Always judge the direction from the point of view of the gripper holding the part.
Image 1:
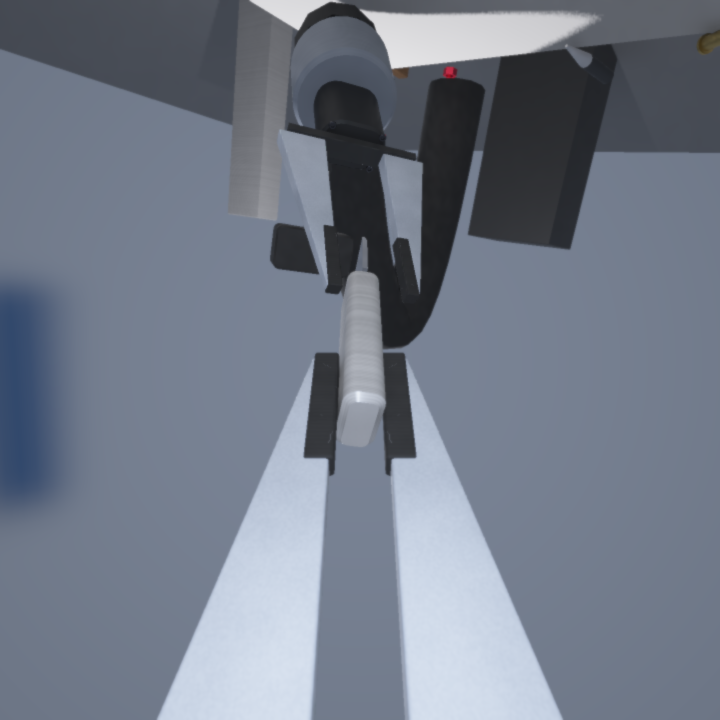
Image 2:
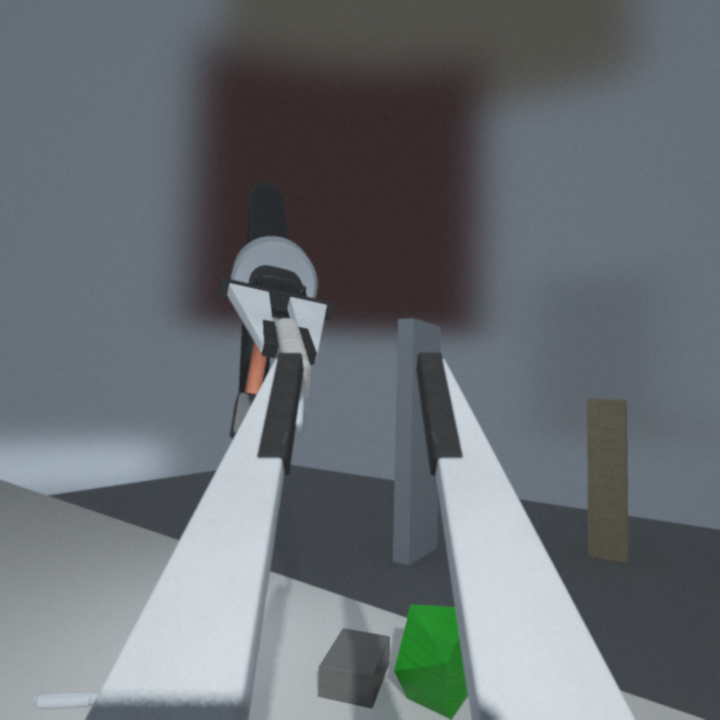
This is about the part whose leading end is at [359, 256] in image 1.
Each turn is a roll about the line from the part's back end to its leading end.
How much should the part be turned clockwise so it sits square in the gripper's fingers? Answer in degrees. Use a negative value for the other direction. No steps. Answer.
-11

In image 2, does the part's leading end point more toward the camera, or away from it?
Toward

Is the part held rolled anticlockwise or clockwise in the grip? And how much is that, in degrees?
11° clockwise
